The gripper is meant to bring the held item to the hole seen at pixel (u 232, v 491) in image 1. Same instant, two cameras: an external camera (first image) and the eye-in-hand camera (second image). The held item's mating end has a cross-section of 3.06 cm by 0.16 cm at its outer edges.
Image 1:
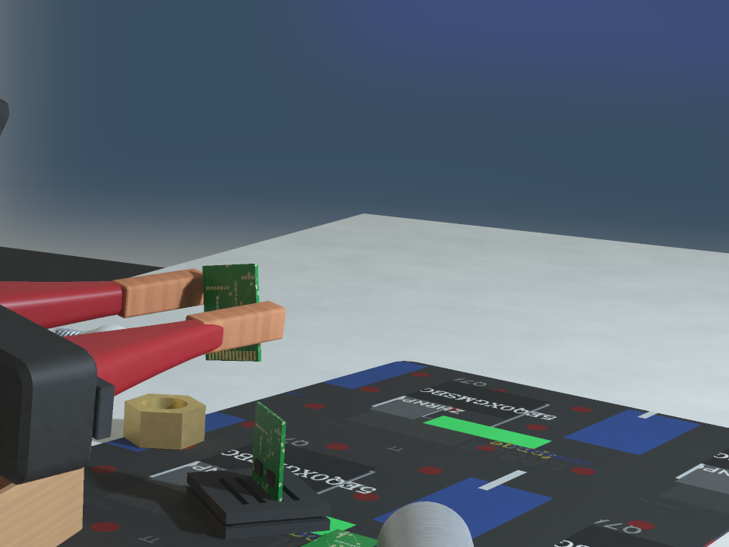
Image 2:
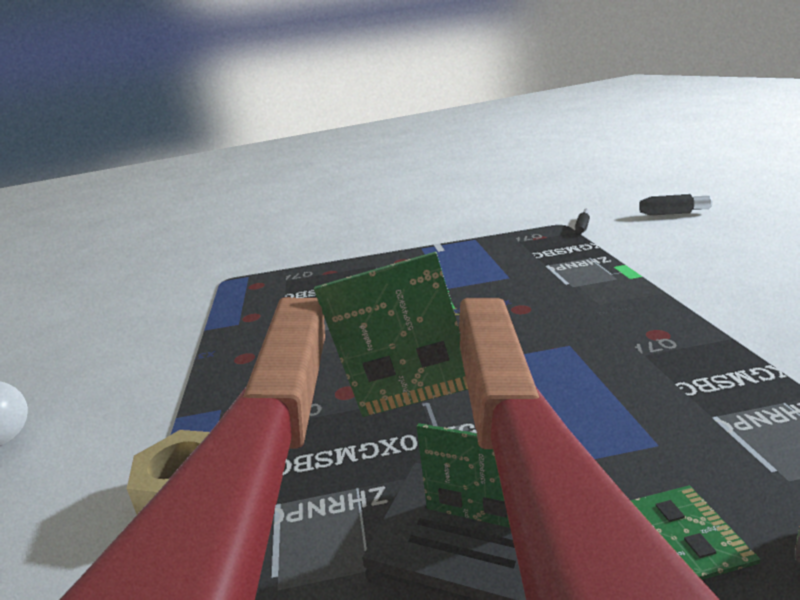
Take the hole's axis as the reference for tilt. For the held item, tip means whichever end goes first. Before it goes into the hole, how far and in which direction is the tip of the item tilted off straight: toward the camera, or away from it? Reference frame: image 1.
10° toward the camera

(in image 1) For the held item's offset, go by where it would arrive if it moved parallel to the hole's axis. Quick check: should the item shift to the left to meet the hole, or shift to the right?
It should shift to the right.

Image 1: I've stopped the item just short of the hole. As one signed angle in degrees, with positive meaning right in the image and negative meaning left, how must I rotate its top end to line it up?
5°

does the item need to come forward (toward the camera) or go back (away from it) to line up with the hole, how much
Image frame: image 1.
forward, 7 mm
